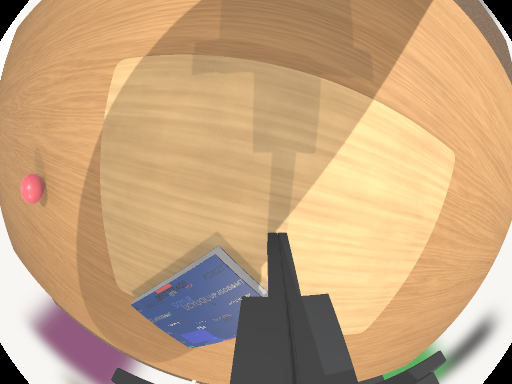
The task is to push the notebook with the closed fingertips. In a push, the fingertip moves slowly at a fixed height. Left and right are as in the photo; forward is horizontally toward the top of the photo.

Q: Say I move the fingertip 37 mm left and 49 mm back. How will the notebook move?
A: It slides along with almost no turn.
